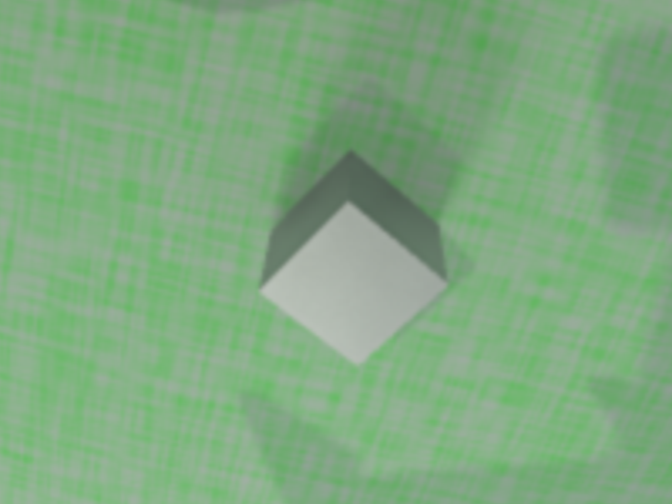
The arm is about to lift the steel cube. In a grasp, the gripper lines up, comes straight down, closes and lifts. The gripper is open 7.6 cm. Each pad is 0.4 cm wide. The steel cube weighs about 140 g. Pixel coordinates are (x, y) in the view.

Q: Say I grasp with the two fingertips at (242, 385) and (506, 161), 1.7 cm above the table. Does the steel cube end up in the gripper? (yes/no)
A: yes
